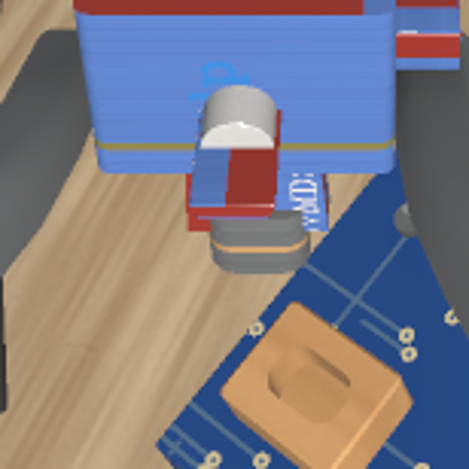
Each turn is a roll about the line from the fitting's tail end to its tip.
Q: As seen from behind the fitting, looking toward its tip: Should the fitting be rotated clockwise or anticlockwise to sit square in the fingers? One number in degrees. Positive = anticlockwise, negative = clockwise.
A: 0
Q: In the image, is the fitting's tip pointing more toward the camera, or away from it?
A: away
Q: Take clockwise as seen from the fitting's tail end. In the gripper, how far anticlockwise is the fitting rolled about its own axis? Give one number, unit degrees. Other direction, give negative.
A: 0
